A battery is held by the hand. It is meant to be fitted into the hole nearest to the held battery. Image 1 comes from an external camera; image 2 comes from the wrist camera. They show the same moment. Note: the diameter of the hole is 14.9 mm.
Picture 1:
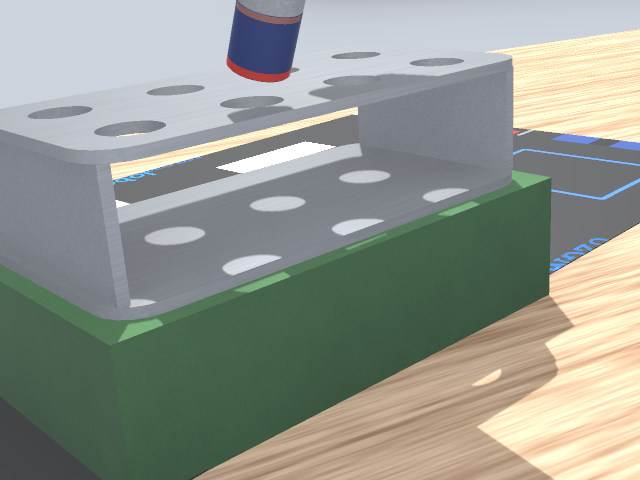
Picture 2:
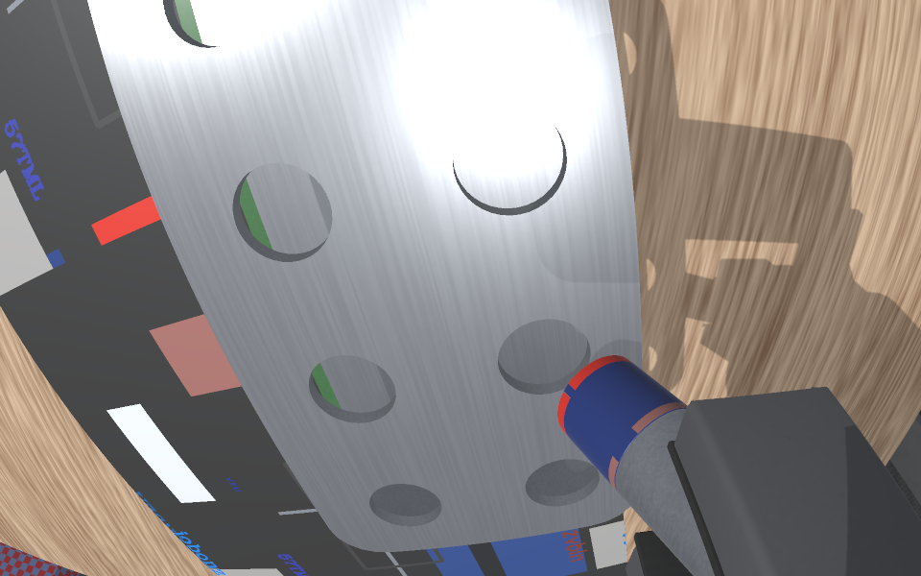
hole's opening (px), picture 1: (251, 101)
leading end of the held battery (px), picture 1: (258, 68)
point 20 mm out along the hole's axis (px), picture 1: (243, 12)
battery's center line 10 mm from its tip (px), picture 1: (266, 26)
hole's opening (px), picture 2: (544, 358)
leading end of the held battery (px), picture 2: (597, 396)
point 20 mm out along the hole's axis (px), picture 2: (564, 452)
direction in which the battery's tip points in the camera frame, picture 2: [-0.35, -0.36, 0.87]
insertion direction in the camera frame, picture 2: [0.00, -0.49, 0.87]
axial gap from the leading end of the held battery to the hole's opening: 8.4 mm
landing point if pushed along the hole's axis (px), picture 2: (586, 362)
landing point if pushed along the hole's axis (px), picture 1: (261, 106)
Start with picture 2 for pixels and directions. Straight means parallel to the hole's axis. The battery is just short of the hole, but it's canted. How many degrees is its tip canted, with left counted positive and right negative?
+21.7°
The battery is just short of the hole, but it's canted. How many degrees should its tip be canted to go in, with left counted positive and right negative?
-21.7°
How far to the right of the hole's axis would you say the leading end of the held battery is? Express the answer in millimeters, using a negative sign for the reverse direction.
+6.3
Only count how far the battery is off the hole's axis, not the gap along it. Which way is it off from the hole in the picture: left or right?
Right
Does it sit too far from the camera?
Yes.
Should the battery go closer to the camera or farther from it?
Closer
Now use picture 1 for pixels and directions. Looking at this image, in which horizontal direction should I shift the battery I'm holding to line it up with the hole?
To the left.
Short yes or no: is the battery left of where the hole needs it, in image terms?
No
